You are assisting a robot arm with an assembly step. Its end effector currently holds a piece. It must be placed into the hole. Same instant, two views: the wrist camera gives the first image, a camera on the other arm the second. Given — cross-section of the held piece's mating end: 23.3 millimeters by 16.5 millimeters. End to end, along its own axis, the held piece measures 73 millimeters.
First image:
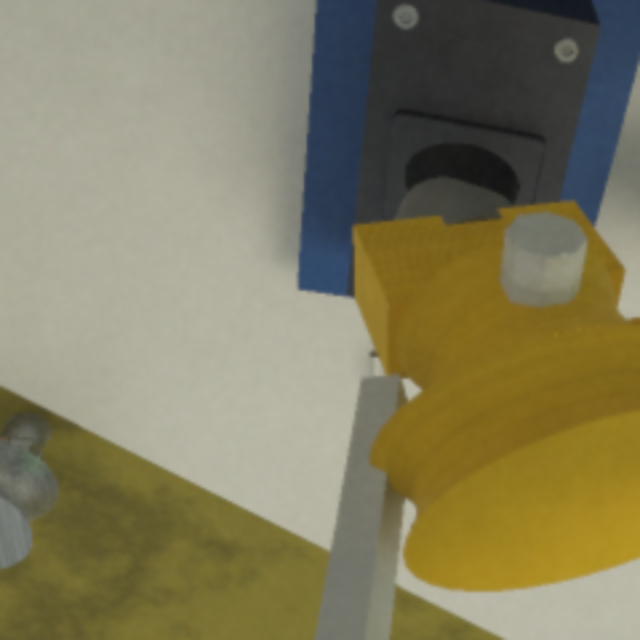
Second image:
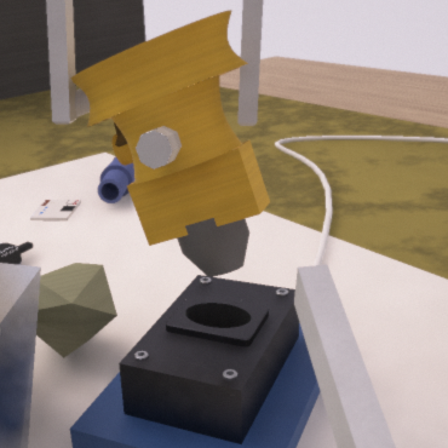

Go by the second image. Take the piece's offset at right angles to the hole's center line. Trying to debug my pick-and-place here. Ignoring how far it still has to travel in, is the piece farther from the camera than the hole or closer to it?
Closer
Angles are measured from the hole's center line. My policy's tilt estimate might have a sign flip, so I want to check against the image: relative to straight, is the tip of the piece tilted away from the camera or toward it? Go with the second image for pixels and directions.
The tip is tilted toward the camera.
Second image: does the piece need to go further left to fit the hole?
yes
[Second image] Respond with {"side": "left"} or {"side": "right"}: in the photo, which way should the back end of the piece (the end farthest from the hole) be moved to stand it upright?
{"side": "right"}
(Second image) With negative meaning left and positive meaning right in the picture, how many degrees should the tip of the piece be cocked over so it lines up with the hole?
-17.7°
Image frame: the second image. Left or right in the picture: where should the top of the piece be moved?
Right
